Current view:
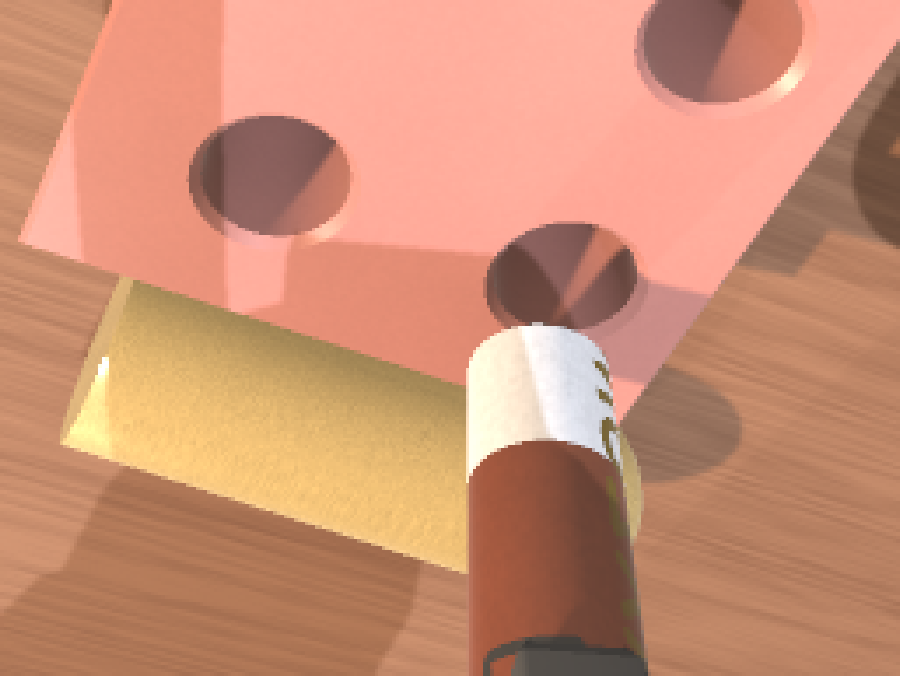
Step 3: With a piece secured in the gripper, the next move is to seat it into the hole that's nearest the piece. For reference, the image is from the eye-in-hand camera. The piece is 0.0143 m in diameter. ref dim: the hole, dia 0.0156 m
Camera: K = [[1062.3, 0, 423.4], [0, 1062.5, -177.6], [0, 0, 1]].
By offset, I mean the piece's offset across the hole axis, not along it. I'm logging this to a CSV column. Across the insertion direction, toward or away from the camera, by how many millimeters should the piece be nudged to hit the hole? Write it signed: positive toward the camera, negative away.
3
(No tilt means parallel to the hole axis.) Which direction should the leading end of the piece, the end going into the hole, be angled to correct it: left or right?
left
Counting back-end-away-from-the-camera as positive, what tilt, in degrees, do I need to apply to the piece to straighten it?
-4 degrees
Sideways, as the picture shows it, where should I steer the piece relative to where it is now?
Further right
